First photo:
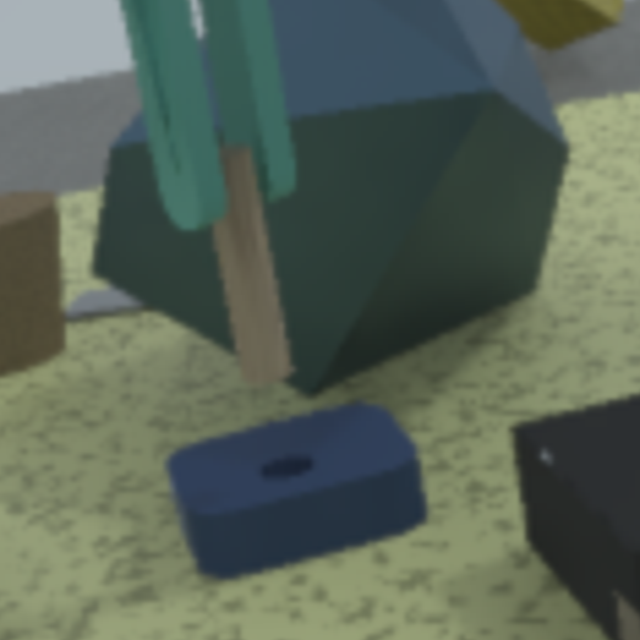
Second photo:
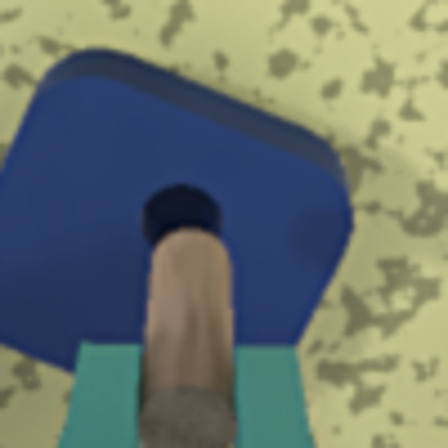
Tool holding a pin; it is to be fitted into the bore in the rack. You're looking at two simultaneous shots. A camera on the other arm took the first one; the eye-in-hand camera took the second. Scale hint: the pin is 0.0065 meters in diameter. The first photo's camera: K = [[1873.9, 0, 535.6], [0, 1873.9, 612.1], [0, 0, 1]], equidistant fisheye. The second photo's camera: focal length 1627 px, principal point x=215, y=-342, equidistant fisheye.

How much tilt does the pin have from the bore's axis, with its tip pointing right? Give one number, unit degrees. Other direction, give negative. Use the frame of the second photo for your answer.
-1
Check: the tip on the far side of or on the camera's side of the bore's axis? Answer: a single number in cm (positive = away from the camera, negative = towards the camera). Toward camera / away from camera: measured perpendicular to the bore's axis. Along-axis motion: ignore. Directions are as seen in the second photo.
-0.2
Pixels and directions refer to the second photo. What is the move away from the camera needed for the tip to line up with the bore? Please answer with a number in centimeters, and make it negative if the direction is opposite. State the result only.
0.2
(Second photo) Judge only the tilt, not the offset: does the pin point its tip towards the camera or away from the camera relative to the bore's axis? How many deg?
away, 3 degrees
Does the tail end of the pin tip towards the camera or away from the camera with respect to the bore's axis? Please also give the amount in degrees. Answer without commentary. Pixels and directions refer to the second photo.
towards, 3 degrees
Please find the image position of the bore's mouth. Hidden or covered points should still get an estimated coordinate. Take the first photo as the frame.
x=287, y=467
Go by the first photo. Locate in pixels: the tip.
x=267, y=374
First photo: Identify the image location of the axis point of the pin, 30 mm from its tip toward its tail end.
x=225, y=156
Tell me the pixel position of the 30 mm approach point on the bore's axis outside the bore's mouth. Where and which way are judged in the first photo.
x=244, y=255
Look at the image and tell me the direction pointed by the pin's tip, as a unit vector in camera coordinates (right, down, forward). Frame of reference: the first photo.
[0.12, 0.86, 0.50]
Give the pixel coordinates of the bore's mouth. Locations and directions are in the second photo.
x=181, y=222
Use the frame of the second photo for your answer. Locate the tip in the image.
x=190, y=266
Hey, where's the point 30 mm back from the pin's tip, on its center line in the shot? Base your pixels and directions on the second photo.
x=187, y=424
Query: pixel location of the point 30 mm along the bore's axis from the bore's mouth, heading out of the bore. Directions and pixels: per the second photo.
x=166, y=371
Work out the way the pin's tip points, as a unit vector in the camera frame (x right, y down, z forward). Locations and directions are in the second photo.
[-0.01, 0.00, 1.00]
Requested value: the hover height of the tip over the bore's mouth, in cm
1.4 cm
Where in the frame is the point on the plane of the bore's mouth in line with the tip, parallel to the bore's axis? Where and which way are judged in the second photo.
x=196, y=204
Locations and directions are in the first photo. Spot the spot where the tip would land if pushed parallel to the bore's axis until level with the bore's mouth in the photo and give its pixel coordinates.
x=287, y=473
